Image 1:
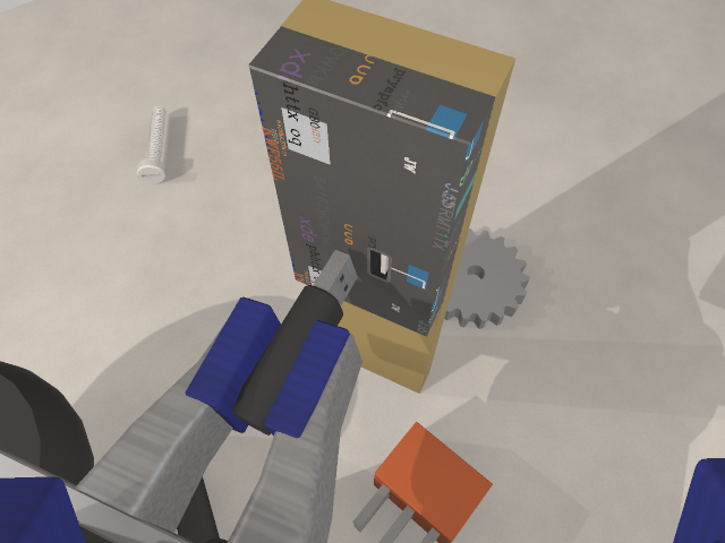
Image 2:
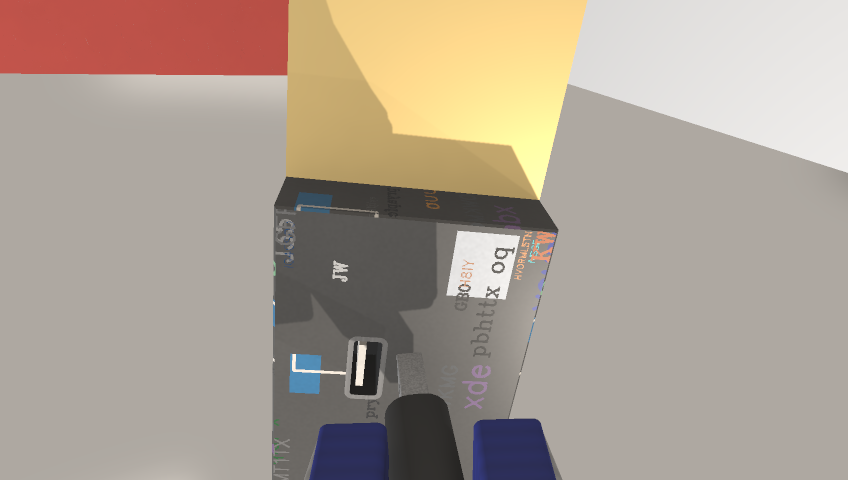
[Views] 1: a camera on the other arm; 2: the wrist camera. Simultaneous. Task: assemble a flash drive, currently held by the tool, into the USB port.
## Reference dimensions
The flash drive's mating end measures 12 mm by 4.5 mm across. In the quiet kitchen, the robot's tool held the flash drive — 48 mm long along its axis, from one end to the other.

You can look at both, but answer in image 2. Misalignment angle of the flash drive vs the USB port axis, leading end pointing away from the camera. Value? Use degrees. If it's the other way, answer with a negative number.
4
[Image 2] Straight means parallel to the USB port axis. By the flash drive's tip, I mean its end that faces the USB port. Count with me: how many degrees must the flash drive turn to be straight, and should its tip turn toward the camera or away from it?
4 degrees, toward the camera.
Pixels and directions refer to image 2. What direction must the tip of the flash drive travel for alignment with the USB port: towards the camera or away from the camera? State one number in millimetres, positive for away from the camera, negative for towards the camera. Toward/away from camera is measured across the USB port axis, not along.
-0.5
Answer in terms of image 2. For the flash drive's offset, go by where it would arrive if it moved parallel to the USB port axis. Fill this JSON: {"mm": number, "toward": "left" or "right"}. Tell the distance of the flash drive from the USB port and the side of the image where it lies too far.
{"mm": 8.1, "toward": "right"}
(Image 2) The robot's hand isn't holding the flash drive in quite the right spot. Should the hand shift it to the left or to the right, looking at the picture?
It should shift it to the left.
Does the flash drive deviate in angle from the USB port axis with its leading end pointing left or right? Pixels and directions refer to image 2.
left
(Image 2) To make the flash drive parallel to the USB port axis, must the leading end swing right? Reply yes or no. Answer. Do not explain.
yes
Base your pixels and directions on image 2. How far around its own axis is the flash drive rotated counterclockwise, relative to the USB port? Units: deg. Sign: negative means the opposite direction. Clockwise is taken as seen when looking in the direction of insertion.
9
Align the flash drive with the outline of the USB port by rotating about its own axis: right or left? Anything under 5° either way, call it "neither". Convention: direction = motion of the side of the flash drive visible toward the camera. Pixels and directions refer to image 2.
right
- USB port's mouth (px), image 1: (378, 265)
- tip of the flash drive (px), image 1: (346, 263)
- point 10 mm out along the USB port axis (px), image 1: (362, 295)
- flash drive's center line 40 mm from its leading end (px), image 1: (268, 394)
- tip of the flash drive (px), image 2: (410, 379)
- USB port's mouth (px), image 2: (365, 368)
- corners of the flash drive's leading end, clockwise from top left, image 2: (396, 353), (421, 351), (423, 404), (399, 407)
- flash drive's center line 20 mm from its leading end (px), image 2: (422, 465)
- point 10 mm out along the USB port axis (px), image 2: (364, 408)
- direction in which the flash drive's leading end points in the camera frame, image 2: [-0.11, -0.39, 0.91]
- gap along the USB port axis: 2.8 mm
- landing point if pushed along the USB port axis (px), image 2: (409, 369)
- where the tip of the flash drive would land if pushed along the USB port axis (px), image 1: (351, 255)
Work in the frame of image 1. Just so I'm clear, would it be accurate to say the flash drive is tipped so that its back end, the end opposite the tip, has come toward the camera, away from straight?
No
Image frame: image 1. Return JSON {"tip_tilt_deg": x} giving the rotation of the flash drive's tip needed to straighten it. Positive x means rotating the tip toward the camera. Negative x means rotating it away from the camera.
{"tip_tilt_deg": -4}
